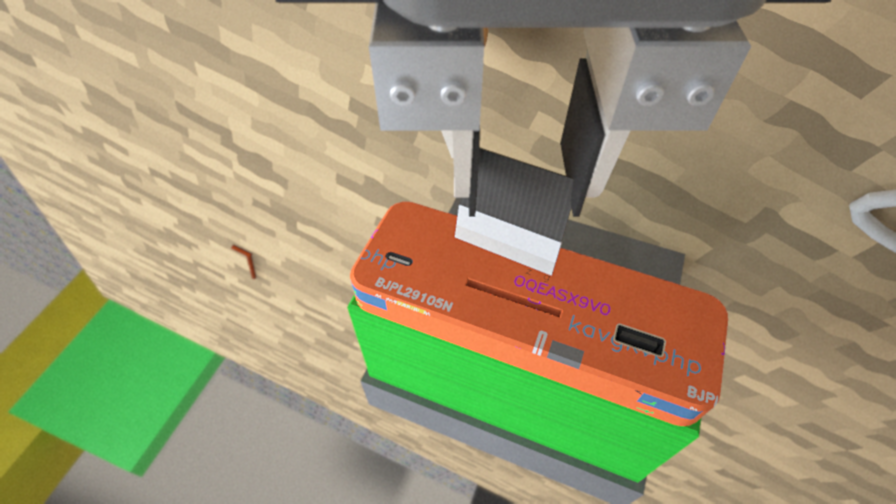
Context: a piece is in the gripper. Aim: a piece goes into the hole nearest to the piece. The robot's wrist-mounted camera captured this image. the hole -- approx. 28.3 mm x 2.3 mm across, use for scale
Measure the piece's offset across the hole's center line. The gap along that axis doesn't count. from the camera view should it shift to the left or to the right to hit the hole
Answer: to the right
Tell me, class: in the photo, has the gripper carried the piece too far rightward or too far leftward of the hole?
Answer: It has carried it too far leftward.
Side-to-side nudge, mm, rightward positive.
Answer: 4.7 mm
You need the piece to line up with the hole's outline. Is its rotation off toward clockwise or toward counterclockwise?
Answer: It's off toward clockwise.
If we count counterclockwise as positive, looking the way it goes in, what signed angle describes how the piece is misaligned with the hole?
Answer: -7°
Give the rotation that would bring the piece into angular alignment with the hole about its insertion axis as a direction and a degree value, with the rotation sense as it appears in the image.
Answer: anticlockwise 7 deg
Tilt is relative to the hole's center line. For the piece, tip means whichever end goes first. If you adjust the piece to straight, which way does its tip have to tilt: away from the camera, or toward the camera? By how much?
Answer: Away from the camera, 18 degrees
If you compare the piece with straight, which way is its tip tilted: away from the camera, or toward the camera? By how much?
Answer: Toward the camera, 18 degrees
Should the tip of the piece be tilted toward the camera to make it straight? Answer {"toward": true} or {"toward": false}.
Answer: {"toward": false}
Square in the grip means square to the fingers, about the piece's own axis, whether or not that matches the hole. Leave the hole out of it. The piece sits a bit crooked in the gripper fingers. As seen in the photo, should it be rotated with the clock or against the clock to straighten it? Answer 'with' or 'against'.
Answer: against
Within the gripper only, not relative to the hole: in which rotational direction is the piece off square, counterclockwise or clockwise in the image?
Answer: Clockwise
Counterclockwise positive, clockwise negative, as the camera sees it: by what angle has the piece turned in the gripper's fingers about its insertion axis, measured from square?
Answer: -28°
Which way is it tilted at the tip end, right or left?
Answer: left
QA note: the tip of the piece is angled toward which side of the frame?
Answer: Left
